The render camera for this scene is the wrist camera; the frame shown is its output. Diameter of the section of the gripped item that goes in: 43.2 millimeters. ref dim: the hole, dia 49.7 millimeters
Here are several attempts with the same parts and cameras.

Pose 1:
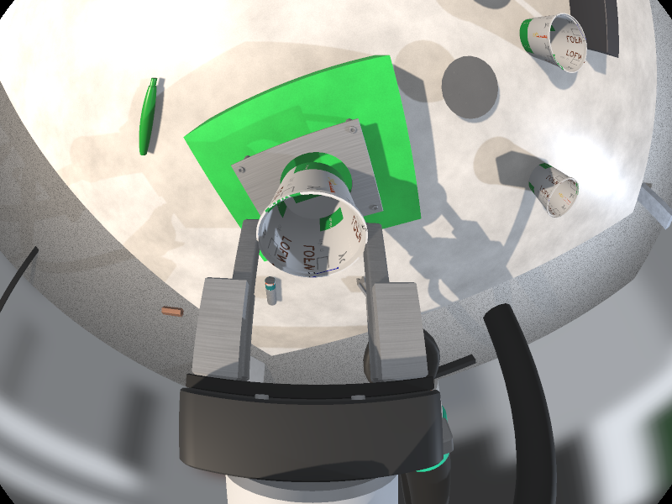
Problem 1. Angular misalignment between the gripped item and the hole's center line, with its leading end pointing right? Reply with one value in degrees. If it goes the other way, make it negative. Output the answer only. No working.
0.0
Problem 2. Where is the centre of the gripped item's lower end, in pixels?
x=313, y=192
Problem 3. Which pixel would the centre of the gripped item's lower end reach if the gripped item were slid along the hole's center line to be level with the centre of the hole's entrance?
x=313, y=185
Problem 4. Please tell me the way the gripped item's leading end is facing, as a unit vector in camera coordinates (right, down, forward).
[-0.05, -0.69, 0.72]

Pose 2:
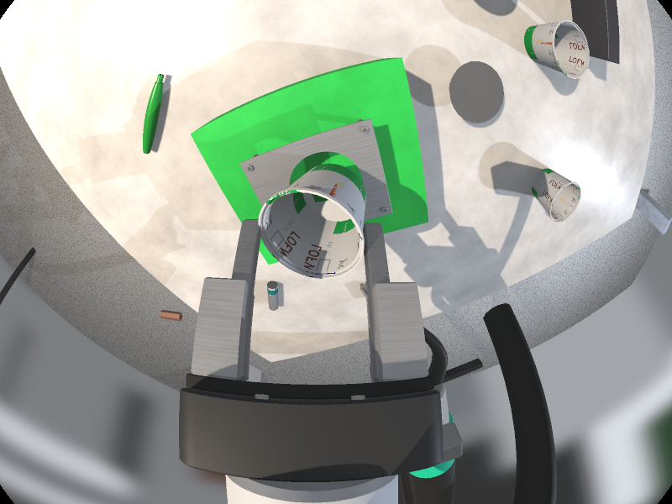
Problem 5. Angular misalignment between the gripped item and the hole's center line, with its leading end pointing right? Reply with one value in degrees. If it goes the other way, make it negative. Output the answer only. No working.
17.6
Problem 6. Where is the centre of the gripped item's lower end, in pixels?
x=332, y=194
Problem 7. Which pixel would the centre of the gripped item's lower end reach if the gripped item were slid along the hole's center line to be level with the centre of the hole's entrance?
x=332, y=188
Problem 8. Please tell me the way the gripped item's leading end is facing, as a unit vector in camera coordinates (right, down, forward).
[0.25, -0.65, 0.72]

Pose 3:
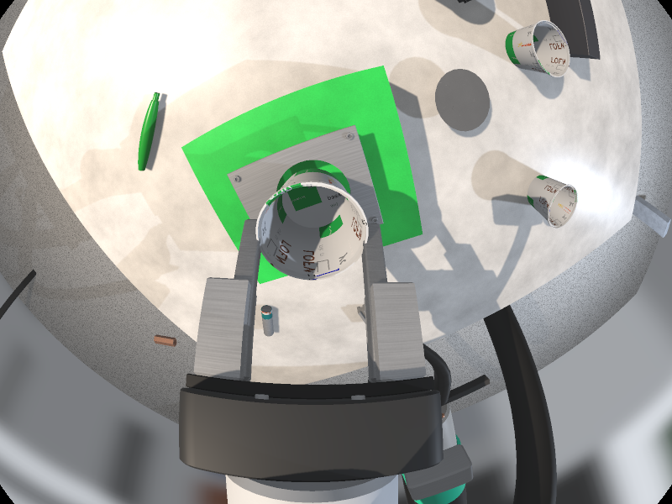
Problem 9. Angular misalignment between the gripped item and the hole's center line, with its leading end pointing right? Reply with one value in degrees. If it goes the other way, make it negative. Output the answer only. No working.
0.0
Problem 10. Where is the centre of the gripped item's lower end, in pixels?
x=313, y=199
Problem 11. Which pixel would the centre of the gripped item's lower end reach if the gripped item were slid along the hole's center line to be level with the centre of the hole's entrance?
x=313, y=199
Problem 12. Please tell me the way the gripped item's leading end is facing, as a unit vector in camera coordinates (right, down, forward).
[-0.06, -0.56, 0.83]

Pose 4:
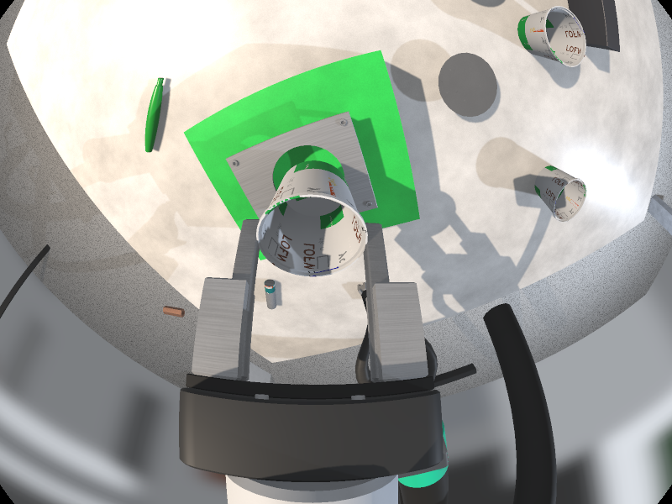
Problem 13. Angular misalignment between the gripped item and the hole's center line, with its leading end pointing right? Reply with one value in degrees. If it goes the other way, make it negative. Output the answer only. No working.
-3.7
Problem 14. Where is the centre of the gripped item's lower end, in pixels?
x=314, y=190
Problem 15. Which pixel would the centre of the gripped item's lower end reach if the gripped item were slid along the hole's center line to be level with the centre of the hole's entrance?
x=315, y=183
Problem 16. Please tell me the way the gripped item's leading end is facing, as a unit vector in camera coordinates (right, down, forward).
[-0.04, -0.72, 0.69]

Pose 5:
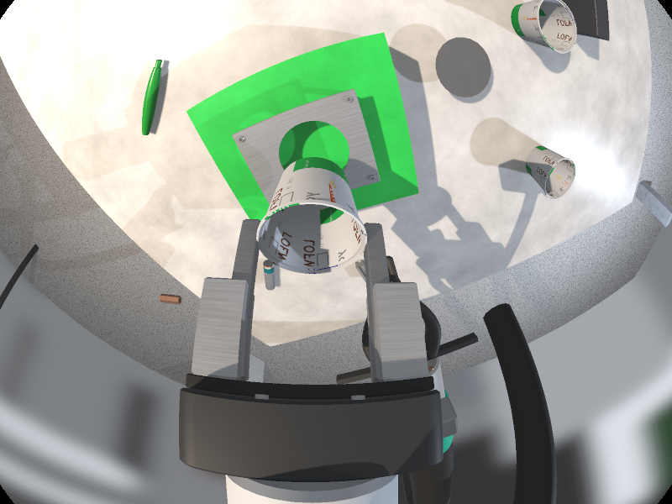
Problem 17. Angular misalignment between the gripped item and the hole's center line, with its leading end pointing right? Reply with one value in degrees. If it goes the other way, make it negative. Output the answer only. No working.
0.1
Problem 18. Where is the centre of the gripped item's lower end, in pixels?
x=313, y=185
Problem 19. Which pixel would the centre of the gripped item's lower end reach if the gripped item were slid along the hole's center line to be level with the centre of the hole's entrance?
x=314, y=169
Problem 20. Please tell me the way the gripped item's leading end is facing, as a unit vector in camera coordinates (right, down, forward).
[-0.03, -0.79, 0.61]

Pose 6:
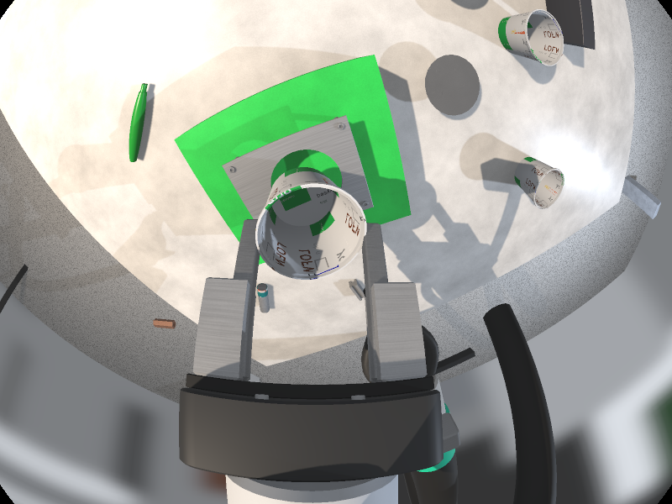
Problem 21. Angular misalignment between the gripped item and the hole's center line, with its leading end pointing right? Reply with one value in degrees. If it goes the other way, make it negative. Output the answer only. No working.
-5.7
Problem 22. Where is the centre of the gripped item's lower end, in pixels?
x=302, y=198
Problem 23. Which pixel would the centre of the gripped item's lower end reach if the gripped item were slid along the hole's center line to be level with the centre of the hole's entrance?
x=302, y=189
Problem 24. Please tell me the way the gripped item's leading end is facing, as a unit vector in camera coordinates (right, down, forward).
[-0.21, -0.58, 0.79]

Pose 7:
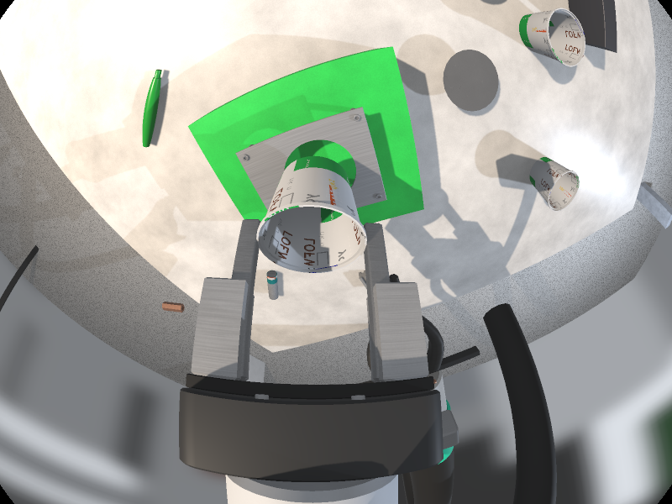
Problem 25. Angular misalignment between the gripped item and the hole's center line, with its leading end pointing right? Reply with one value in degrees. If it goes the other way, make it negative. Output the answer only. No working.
1.3
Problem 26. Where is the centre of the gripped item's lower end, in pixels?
x=314, y=184
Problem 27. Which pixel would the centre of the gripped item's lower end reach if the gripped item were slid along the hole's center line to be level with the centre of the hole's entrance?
x=315, y=173
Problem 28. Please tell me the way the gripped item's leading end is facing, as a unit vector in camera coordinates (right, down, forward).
[-0.02, -0.82, 0.58]

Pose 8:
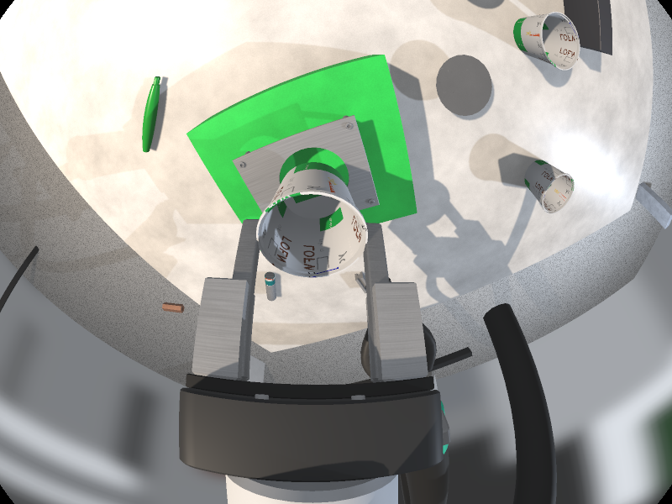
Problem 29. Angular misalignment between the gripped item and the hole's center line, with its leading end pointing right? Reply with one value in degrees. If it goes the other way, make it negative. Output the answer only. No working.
0.0
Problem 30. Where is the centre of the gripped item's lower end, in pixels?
x=313, y=192
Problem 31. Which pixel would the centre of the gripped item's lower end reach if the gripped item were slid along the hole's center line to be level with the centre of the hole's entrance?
x=314, y=180
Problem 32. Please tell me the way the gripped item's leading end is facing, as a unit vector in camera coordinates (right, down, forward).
[-0.05, -0.69, 0.72]
